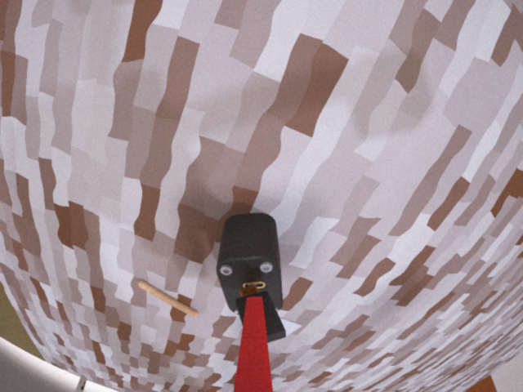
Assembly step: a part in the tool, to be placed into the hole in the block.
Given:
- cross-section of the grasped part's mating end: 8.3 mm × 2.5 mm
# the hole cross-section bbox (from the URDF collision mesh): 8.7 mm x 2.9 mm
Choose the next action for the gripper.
Tilt the part's tail end 17 deg to the left and 8 deg further from the camera, pivoting on its tip. Roll it 3 deg anticlockwise, as seen from its tail end. Shift the part 3.0 mm to the right. Then push it straight in.
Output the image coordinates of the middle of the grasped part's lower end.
(247, 287)
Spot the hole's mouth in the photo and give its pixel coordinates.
(254, 285)
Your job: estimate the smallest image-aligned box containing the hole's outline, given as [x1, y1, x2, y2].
[244, 282, 263, 287]
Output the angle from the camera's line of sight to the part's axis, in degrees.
45
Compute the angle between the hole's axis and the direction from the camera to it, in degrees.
50
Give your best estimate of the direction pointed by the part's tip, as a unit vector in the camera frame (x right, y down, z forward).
[-0.28, -0.41, 0.87]
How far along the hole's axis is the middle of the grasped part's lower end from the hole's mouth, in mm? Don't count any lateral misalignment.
1.3 mm
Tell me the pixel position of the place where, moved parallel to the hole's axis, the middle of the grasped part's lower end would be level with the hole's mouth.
(247, 285)
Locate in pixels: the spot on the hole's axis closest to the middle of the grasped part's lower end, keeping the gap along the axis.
(253, 287)
